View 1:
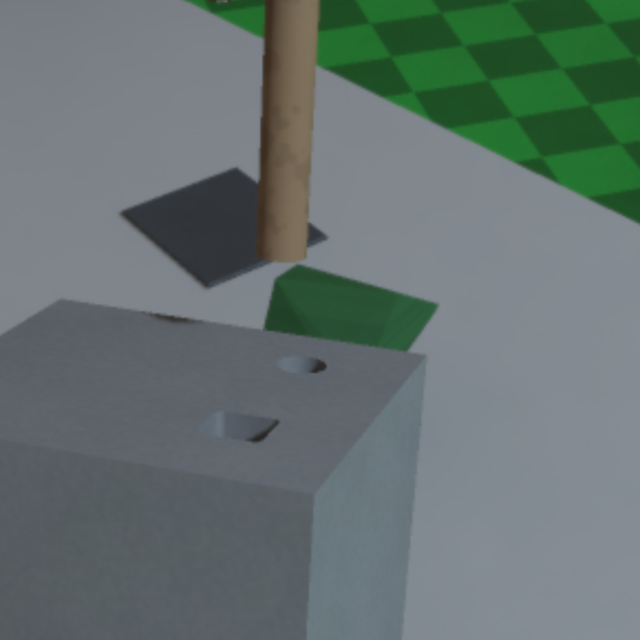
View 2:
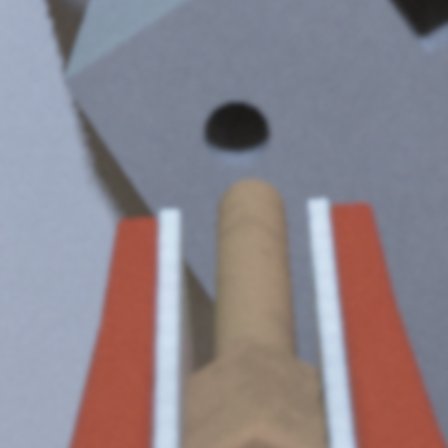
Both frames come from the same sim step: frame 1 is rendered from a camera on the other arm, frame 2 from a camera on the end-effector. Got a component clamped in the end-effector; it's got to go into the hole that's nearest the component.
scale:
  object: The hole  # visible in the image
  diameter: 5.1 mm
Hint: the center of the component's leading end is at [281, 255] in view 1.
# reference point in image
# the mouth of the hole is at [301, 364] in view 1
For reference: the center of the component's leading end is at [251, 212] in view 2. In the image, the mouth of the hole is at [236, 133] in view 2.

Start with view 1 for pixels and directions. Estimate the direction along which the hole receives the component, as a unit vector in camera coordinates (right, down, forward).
[-0.07, 0.88, 0.47]

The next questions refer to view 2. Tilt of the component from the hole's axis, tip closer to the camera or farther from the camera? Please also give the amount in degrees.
0°

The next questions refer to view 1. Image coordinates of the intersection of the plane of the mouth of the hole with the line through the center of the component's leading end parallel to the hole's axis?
[276, 358]

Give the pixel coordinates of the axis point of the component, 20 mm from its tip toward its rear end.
[290, 34]

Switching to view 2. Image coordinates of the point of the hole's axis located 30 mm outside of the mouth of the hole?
[237, 281]

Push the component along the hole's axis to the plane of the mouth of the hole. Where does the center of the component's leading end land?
[250, 167]

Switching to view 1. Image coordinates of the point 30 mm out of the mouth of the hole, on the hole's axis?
[317, 42]

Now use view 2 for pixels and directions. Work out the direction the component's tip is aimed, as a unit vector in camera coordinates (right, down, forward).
[-0.01, -0.09, 1.00]

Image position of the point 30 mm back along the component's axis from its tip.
[256, 398]

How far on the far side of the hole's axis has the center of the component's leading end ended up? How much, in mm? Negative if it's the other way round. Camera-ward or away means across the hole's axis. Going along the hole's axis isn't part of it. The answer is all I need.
3

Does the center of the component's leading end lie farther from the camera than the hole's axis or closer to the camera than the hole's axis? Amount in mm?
farther, 3 mm

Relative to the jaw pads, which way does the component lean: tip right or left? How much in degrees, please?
0°

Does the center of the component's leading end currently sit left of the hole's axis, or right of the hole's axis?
right

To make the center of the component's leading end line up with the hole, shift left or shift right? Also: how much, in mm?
left, 1 mm

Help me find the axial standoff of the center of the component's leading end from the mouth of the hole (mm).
10 mm
